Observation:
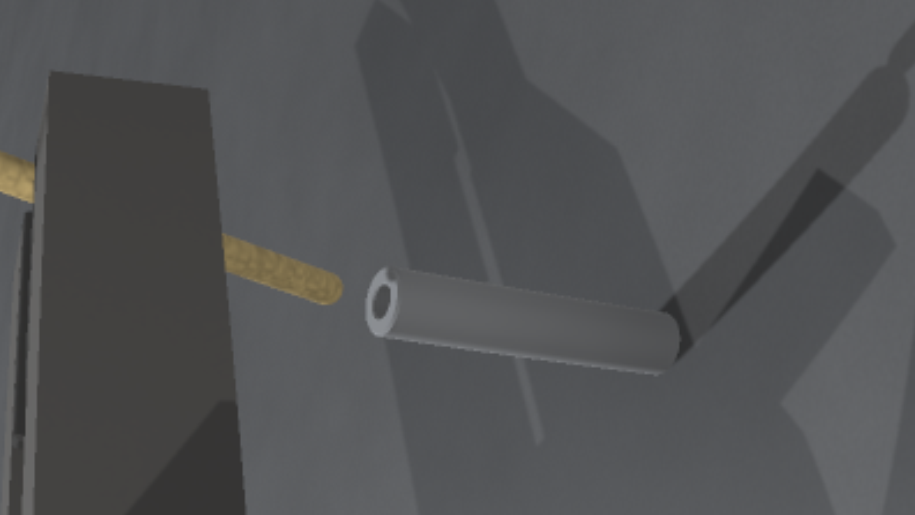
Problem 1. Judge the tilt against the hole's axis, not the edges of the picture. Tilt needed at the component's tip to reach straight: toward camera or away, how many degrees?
Toward, 12.8°
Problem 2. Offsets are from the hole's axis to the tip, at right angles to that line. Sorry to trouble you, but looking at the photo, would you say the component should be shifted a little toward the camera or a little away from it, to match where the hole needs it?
toward
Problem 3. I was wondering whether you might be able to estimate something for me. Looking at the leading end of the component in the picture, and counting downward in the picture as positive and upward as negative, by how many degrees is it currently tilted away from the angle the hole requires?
+7.6°
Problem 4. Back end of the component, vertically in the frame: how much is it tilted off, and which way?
7.6°, up
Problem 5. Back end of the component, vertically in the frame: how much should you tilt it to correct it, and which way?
7.6°, down
